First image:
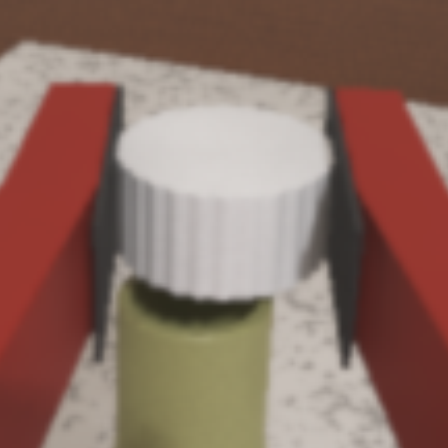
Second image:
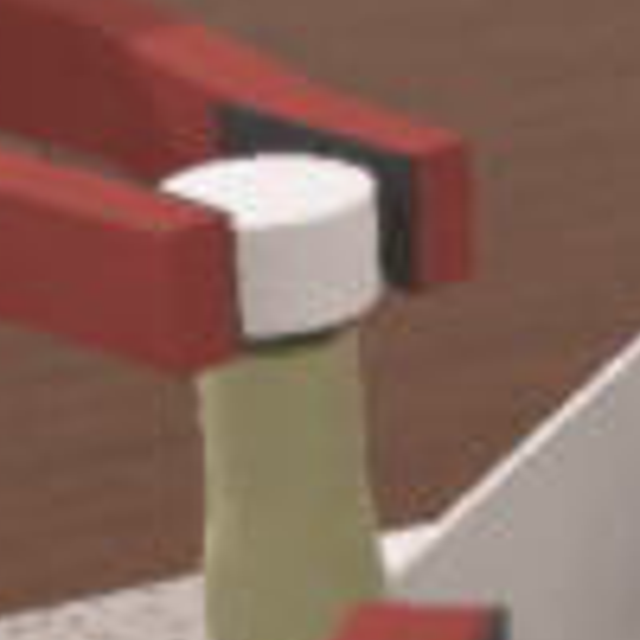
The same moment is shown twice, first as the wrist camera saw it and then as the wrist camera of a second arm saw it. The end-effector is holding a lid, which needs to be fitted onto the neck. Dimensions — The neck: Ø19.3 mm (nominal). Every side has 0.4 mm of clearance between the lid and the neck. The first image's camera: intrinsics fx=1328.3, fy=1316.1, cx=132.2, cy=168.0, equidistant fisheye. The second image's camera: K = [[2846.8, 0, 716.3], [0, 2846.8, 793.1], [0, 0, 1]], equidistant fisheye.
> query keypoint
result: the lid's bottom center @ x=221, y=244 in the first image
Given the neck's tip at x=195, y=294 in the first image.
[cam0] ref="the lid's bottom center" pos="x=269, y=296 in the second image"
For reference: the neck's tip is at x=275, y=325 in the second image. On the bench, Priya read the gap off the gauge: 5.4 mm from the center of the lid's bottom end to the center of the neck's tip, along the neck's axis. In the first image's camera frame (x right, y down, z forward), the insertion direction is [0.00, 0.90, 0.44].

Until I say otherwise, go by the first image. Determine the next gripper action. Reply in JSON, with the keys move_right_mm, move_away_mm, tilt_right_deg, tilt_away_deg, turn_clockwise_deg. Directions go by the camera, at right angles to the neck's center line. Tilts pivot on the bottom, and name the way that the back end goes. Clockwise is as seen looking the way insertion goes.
{"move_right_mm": -3.0, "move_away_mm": -3.3, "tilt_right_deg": 0, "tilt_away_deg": 0, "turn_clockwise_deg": 0}
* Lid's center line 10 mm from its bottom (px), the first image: x=224, y=170
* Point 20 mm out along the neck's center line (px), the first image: x=199, y=146
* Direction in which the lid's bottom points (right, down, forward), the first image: [0.00, 0.90, 0.44]
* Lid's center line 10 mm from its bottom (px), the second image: x=264, y=215
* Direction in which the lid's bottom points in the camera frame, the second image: [0.00, 0.86, 0.51]
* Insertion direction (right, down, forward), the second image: [0.00, 0.86, 0.51]
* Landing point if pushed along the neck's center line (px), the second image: x=272, y=339
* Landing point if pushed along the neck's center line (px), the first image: x=220, y=281
